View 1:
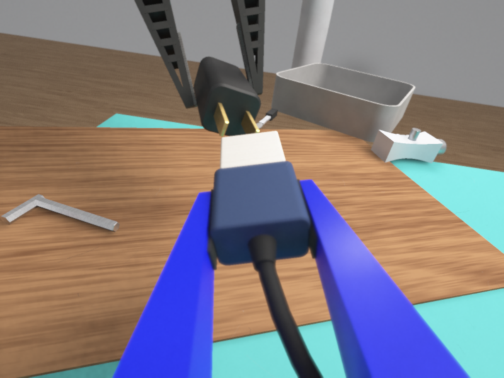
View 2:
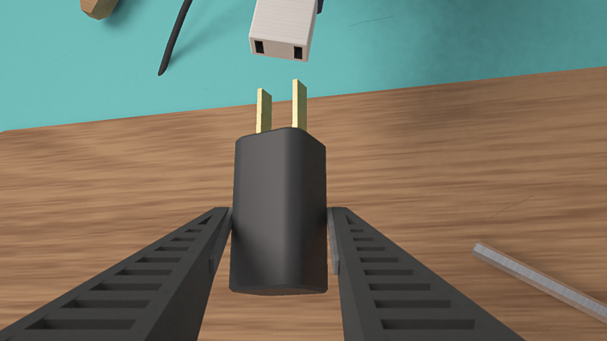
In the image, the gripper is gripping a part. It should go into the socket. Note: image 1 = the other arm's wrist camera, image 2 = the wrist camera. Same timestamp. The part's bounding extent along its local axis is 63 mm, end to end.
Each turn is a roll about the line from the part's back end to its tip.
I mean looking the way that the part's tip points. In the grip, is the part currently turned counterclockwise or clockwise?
counterclockwise

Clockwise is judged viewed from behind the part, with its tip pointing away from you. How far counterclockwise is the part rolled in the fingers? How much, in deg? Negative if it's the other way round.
+28

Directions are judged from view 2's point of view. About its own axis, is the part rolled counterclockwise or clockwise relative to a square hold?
counterclockwise
